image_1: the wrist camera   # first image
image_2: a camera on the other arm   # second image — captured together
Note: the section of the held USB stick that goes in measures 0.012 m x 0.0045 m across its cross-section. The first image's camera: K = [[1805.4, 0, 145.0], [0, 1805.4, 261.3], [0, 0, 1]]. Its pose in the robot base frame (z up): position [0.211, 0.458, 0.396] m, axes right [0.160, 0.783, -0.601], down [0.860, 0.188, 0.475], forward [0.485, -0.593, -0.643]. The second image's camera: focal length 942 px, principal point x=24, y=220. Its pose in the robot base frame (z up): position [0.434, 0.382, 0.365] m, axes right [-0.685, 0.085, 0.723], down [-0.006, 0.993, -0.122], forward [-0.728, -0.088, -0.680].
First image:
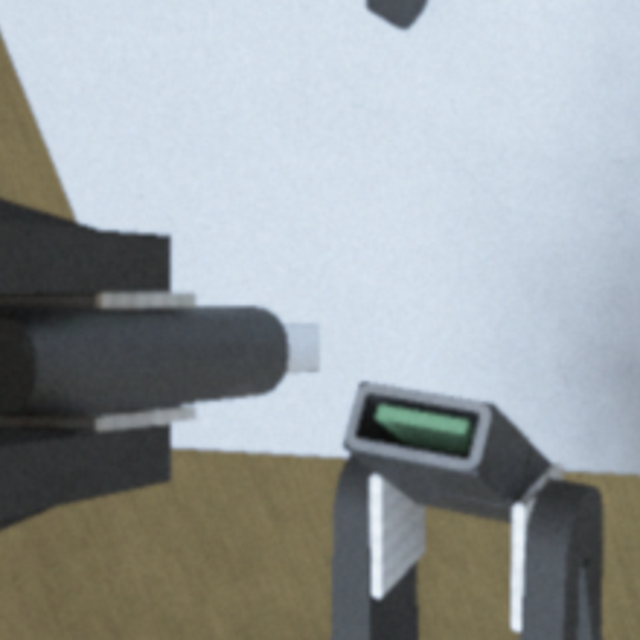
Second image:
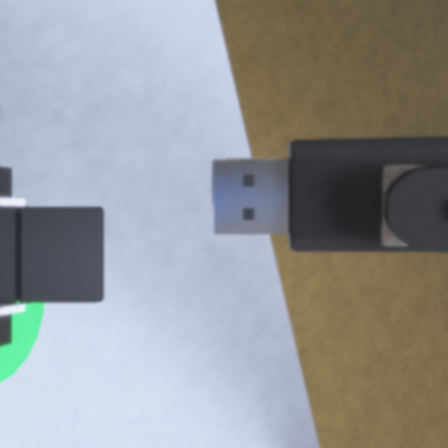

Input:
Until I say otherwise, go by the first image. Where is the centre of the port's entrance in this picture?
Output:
x=416, y=425
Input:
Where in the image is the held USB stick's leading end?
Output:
x=263, y=346
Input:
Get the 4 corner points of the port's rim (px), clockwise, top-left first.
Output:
x=366, y=391, x=481, y=412, x=469, y=461, x=353, y=438
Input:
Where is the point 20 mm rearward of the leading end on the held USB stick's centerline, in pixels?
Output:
x=154, y=352
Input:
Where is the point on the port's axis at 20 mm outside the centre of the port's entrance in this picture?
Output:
x=346, y=364
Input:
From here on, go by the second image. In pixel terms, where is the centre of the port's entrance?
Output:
x=99, y=253
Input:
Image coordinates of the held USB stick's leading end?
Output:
x=212, y=196
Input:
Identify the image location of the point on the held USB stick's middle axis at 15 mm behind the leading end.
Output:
x=308, y=195
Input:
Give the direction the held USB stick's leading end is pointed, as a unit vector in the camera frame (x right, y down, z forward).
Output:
[-0.98, 0.00, 0.22]
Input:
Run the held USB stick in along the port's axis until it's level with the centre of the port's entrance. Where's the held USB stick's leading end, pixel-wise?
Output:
x=98, y=195
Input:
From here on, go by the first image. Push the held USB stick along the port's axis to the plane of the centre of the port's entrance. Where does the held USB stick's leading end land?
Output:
x=335, y=404
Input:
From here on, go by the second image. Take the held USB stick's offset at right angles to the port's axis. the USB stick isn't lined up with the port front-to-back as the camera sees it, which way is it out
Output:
back, away from the camera
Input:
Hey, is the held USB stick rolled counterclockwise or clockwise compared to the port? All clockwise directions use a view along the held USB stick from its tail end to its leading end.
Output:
counterclockwise
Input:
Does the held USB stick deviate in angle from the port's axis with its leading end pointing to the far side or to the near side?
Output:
far side
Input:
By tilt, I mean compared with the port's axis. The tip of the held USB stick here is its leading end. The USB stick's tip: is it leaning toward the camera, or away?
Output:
away
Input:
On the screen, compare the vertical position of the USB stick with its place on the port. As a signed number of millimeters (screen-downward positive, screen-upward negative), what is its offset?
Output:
-9.2 mm
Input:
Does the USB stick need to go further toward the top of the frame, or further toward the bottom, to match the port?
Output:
Further toward the bottom
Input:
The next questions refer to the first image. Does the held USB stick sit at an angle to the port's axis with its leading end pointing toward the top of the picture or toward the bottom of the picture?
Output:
up
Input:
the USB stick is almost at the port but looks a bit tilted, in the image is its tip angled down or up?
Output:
its tip is angled up.
